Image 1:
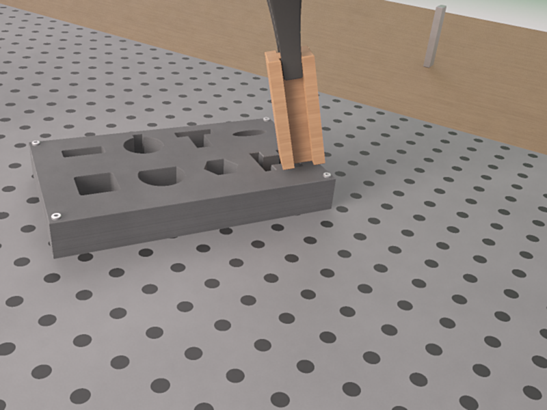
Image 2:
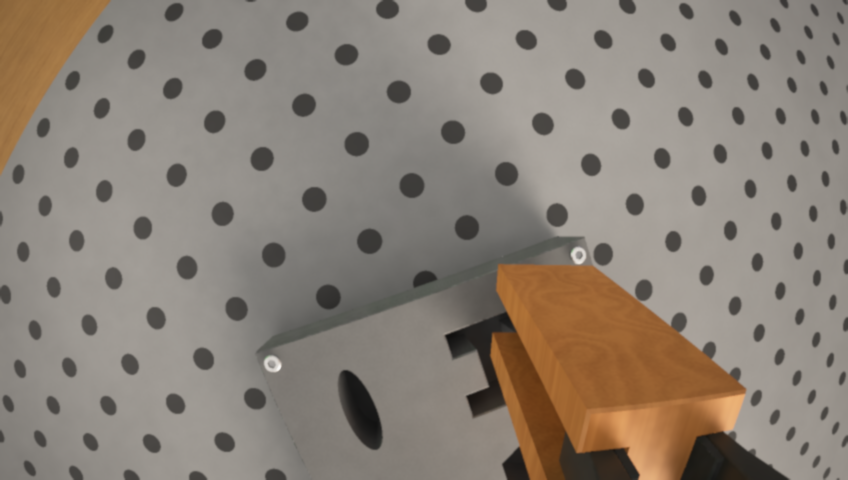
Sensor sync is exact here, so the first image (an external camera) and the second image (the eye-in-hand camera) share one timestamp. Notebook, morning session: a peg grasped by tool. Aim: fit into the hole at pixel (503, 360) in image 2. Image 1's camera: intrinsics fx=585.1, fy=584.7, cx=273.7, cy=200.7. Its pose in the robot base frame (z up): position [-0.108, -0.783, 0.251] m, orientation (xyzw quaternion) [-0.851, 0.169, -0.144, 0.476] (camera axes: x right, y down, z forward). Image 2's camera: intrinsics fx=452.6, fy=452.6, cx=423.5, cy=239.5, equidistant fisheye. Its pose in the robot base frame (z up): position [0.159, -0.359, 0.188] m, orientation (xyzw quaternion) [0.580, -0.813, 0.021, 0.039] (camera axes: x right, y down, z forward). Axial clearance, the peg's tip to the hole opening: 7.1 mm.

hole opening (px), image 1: (275, 159)
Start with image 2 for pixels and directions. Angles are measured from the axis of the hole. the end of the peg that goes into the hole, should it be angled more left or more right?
left
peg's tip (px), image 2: (541, 311)
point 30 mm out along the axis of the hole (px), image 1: (278, 126)
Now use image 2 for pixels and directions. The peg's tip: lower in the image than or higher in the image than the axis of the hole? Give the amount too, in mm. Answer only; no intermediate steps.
20 mm higher
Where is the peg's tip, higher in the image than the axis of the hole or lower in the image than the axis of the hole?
higher
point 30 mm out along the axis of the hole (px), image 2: (527, 386)
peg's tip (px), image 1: (301, 158)
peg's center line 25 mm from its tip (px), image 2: (562, 340)
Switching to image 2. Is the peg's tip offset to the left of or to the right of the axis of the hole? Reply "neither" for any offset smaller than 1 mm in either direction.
right
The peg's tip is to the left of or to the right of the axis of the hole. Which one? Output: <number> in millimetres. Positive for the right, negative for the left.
12
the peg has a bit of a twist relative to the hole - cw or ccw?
cw
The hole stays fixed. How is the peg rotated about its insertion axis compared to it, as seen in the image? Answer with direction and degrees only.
clockwise 20 degrees
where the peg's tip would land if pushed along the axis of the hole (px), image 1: (300, 166)
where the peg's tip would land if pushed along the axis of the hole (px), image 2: (535, 308)
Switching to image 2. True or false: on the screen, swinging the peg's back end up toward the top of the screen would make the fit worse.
False
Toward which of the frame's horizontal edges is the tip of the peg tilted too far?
Toward the top edge
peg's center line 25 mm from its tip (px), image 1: (298, 130)
